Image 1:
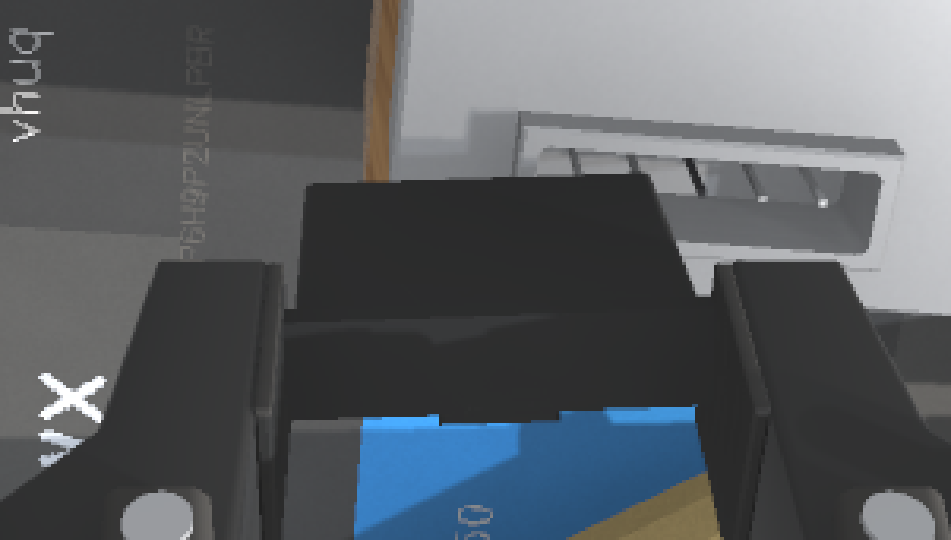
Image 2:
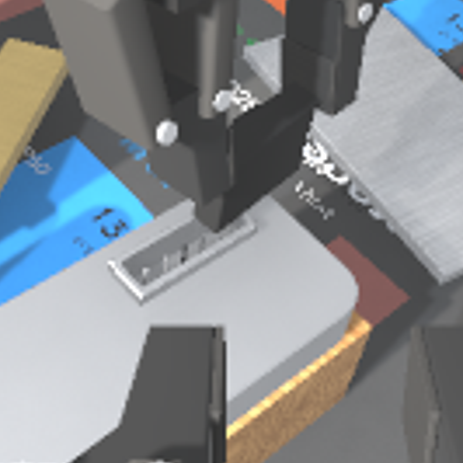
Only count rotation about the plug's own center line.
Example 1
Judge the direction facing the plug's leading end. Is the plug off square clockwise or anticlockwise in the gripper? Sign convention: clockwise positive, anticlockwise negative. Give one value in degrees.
2
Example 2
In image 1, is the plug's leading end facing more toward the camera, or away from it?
Away
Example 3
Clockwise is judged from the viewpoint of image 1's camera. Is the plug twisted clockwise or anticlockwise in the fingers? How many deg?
Anticlockwise, 2°
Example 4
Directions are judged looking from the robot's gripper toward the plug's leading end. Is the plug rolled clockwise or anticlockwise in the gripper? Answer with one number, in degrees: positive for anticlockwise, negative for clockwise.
2
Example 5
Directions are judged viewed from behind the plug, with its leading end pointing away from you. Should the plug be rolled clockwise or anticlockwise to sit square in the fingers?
Clockwise
